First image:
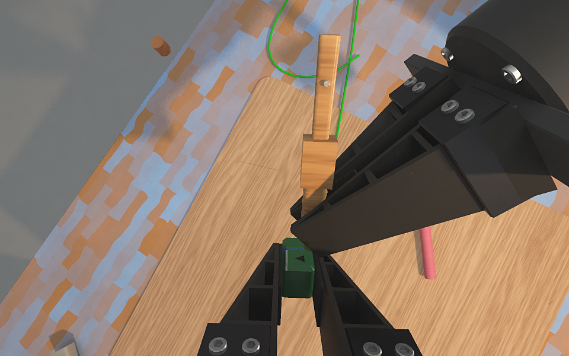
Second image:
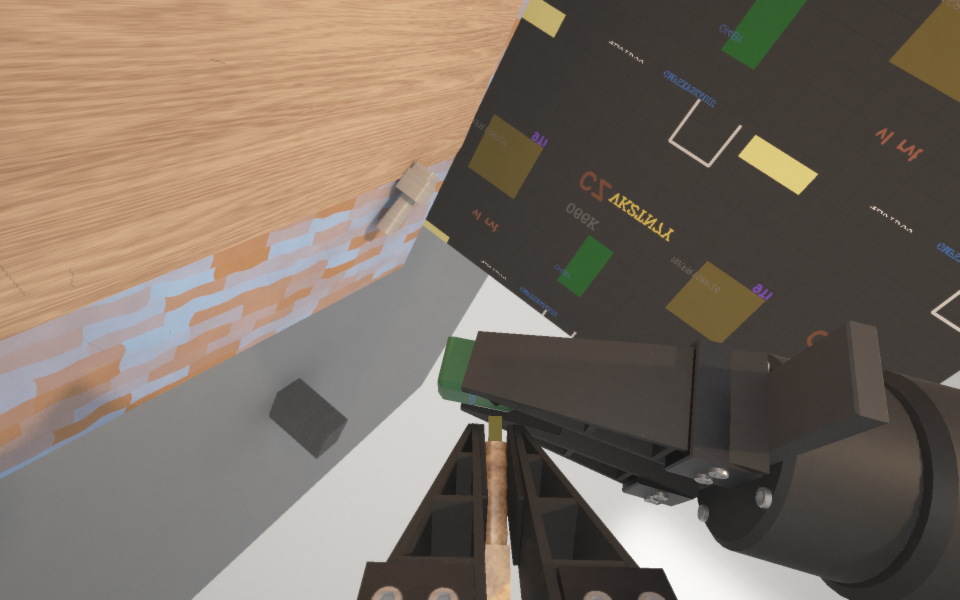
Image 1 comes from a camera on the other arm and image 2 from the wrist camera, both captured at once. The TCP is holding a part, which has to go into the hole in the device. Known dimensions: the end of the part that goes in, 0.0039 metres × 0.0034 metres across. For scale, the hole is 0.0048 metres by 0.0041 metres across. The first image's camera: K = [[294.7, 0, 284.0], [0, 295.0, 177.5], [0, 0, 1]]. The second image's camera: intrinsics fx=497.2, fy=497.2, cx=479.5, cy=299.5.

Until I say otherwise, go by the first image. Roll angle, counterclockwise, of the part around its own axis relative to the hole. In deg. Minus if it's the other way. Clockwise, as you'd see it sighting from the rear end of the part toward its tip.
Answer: -1

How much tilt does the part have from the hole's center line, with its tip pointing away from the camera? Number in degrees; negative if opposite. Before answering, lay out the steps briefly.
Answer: If it were straight, the part would be seen about 56° from end-on
It's seen about 46° from end-on
Its rear end leans 56 - 46 = 10° towards the camera, so its tip points away from the camera
=> 10
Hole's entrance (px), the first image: [301, 258]
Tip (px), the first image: [309, 249]
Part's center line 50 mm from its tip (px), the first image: [319, 141]
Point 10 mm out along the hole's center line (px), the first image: [302, 238]
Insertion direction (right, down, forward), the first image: [-0.04, 0.93, 0.35]
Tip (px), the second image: [494, 416]
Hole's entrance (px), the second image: [496, 403]
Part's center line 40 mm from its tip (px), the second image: [494, 577]
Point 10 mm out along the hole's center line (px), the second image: [490, 436]
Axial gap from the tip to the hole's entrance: 5.0 mm
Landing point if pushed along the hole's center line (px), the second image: [497, 400]
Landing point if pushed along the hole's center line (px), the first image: [308, 259]

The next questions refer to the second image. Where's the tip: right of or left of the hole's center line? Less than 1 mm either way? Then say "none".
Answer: none
